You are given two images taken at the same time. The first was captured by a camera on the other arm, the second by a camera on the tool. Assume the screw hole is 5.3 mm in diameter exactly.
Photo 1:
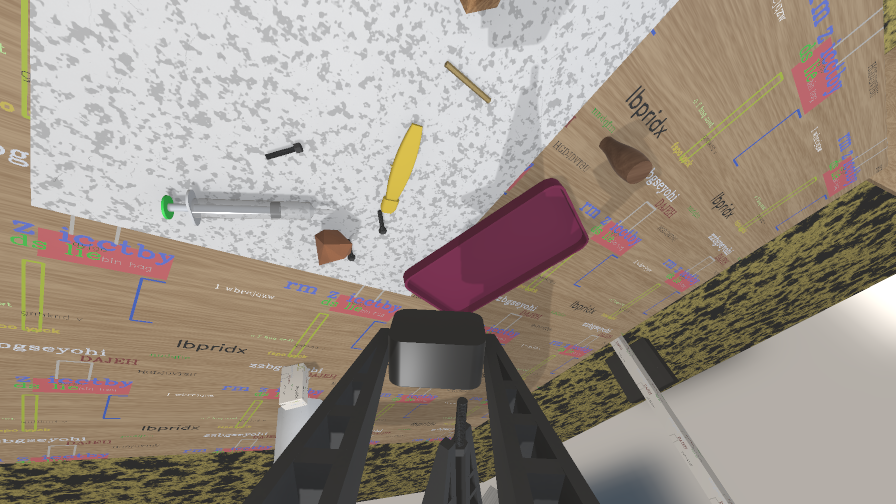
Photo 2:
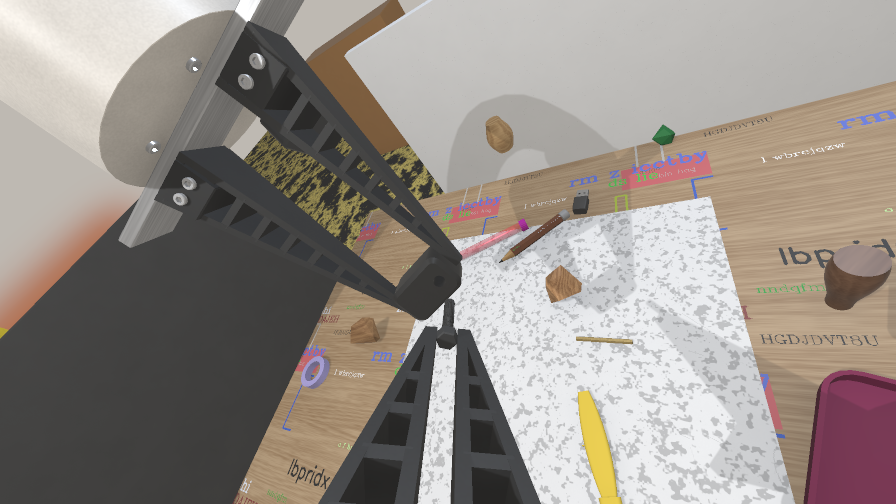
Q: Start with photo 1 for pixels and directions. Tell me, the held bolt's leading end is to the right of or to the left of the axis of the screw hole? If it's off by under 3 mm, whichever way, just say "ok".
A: ok
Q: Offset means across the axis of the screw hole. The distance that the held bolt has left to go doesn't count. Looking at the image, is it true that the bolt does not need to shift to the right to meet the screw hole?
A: Yes
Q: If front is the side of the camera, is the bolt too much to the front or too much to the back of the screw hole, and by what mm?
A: Too much to the back, 5 mm.
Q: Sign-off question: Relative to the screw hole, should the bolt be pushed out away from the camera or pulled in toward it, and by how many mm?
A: In toward the camera, 5 mm
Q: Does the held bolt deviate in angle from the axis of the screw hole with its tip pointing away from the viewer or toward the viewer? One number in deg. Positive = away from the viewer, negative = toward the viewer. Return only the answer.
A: 0.2
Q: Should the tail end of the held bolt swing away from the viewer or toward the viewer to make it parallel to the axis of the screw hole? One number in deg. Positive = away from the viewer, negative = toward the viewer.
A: 0.2
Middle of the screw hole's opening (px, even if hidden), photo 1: (458, 371)
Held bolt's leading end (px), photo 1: (462, 400)
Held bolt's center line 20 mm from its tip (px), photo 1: (458, 441)
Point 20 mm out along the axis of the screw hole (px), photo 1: (454, 417)
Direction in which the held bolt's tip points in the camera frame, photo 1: [0.06, -0.94, -0.34]
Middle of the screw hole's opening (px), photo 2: (439, 281)
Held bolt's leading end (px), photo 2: (449, 302)
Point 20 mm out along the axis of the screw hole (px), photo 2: (435, 305)
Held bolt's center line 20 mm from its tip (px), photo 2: (447, 333)
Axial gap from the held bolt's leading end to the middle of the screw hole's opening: 0.016 m
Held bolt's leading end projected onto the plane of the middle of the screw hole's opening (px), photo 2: (451, 283)
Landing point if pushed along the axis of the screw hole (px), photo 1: (466, 363)
